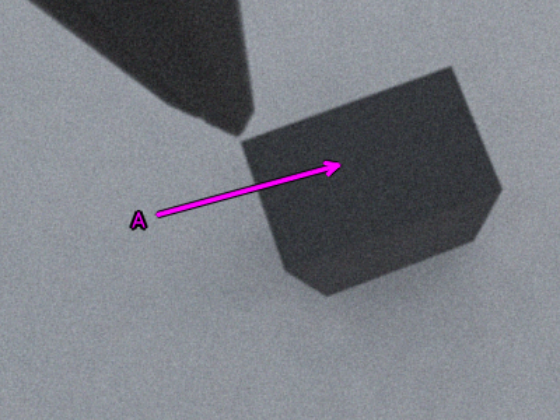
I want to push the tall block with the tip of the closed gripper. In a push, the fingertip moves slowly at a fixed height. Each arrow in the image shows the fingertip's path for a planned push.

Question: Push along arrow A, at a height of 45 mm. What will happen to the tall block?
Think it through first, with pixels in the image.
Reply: The push goes from (158, 214) to (337, 165).
In the image, it goes mostly right.
The center of mass is at (378, 200).
The push's line passes above the center of mass.
Pushing right, above the center of mass, turns it clockwise.
Answer: It slides, and turns clockwise by about 15° (seen from above).
